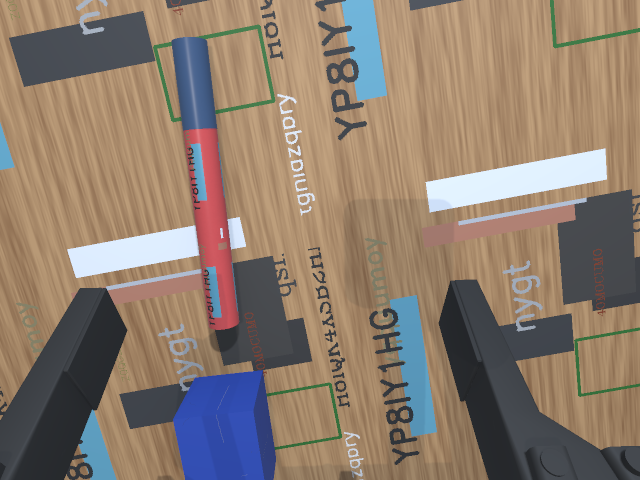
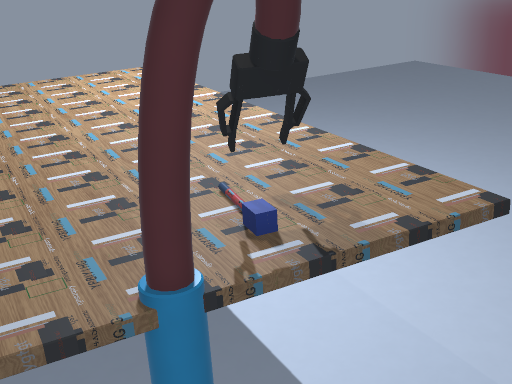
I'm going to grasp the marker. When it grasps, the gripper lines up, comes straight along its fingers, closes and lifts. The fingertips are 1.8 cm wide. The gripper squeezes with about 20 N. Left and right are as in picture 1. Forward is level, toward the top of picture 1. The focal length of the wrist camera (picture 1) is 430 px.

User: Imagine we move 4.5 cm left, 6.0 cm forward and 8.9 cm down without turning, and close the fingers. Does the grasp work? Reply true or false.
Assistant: false

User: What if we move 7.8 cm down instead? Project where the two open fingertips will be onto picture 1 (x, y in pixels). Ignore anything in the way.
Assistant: [195, 247] and [392, 243]

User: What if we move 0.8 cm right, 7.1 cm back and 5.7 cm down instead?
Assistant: [209, 416] and [415, 411]

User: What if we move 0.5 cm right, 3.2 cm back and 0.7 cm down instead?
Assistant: [153, 402] and [446, 395]

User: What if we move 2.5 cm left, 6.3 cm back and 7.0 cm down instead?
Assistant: [143, 385] and [338, 380]
